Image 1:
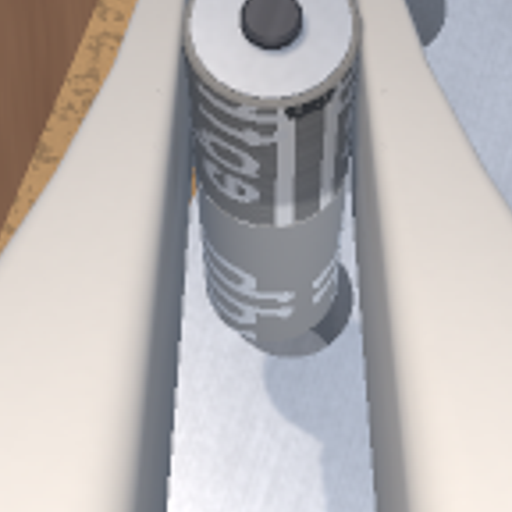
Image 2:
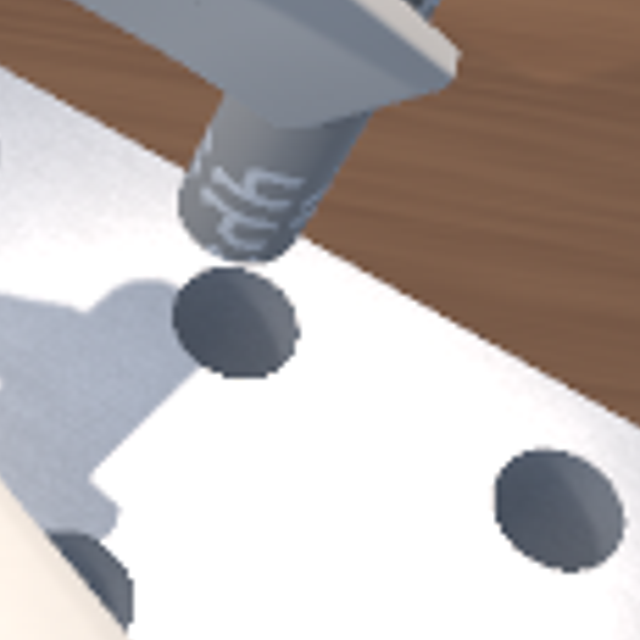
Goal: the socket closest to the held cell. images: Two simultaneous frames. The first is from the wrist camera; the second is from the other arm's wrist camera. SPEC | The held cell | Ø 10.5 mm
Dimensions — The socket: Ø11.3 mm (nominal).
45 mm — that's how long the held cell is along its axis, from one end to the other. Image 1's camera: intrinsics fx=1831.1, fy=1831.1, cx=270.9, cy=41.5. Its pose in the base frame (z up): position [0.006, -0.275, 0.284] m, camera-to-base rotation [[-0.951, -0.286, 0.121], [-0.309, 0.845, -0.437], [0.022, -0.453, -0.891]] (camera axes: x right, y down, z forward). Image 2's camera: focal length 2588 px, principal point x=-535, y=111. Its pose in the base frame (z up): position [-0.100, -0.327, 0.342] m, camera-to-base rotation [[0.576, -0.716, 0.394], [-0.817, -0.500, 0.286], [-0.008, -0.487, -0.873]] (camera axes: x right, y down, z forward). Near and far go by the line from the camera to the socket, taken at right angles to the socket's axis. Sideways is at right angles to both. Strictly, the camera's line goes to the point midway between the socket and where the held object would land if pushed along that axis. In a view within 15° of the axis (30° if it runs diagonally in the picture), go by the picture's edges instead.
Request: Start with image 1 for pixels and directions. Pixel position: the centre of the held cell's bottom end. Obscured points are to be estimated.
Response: x=271, y=279
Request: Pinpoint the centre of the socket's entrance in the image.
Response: x=289, y=296
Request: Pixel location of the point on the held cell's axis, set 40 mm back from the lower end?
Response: x=271, y=55
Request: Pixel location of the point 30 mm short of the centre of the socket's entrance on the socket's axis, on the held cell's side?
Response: x=302, y=162
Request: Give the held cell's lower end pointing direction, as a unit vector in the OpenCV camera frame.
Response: [0.00, 0.45, 0.89]
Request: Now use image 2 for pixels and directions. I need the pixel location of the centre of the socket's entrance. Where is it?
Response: x=235, y=322
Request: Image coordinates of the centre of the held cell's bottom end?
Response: x=238, y=212
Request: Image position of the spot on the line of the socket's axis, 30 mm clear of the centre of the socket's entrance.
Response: x=331, y=165
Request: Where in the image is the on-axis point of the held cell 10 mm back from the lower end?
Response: x=270, y=154
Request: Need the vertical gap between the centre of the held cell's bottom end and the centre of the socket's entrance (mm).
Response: 15.8 mm
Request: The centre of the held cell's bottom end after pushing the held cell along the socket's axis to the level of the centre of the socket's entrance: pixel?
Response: x=194, y=291
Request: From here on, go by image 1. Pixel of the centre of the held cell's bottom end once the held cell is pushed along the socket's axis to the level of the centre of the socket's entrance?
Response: x=267, y=340
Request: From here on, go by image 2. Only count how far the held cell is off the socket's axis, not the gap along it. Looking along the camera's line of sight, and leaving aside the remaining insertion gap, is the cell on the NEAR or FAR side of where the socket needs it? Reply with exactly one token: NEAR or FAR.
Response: FAR
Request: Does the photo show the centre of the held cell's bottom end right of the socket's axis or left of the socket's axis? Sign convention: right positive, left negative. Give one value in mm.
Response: -4.5
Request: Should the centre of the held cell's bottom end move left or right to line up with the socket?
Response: right
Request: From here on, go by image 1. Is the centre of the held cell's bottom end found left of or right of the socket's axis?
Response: left
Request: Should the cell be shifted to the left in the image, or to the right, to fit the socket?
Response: It should be shifted to the right.
